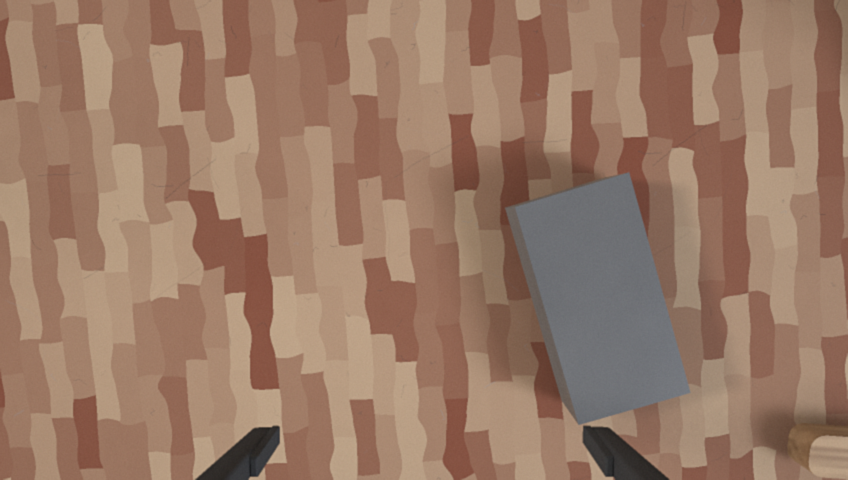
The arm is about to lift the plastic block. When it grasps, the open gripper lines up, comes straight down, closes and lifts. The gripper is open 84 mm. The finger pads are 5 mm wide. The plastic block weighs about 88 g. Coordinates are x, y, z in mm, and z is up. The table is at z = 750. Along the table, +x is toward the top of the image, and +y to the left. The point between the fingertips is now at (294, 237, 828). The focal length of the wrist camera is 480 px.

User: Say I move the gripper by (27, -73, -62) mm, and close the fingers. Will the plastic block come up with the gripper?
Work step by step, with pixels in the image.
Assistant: Open fingertips: (507, 300) and (716, 299)
Their height above the table: 16 mm
Way in: clear.
The fingers overlap it by 8 mm from their tips.
Width at the pads: 48 mm
Once gripped, the pads press on it about 15° from head-on.
Weight: about 88 g
Center of mass: (592, 295), 1 mm horizontally from the middle of where it's gripped
The pads can hold that.
Answer: Yes

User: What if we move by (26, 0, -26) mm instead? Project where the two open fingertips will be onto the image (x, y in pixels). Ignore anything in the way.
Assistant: (303, 321) and (558, 320)
